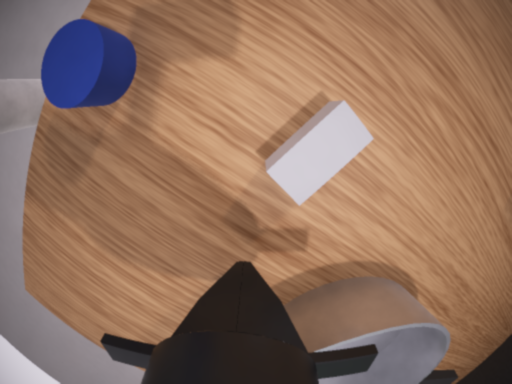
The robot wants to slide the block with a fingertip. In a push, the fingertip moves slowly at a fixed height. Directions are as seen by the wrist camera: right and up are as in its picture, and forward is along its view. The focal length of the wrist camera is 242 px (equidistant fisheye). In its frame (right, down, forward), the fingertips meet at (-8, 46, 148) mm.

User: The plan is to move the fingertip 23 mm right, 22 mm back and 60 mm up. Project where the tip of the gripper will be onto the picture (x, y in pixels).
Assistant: (284, 164)

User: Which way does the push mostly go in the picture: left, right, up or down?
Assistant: up

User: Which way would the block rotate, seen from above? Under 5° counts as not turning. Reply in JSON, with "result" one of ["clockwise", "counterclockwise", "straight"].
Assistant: {"result": "clockwise"}
